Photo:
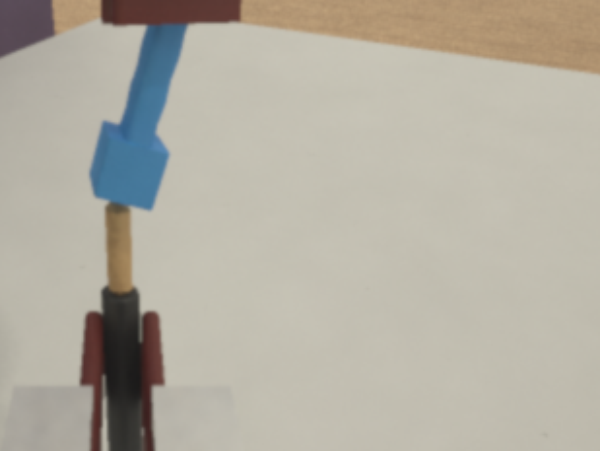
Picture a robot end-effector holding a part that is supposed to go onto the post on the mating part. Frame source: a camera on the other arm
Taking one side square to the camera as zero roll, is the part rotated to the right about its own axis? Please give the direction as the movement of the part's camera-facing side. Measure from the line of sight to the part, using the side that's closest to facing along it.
yes

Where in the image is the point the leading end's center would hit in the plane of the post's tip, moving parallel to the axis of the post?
(119, 206)

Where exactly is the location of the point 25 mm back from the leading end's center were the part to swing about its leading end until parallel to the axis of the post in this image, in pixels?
(115, 48)

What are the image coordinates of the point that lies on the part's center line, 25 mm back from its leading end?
(158, 55)

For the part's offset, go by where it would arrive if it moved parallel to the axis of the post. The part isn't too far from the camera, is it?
No, it isn't.

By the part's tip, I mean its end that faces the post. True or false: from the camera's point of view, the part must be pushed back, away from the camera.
True

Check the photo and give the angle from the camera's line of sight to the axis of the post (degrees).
78 degrees

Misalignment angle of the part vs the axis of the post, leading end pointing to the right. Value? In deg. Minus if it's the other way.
-17

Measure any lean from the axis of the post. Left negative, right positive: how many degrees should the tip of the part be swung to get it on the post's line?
17°

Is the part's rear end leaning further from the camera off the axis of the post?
no

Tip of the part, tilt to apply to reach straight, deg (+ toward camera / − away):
5°

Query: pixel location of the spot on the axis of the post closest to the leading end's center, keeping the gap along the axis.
(117, 189)

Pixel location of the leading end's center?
(119, 192)

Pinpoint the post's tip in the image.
(117, 203)

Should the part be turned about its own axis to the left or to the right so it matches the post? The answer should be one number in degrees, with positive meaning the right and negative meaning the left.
0
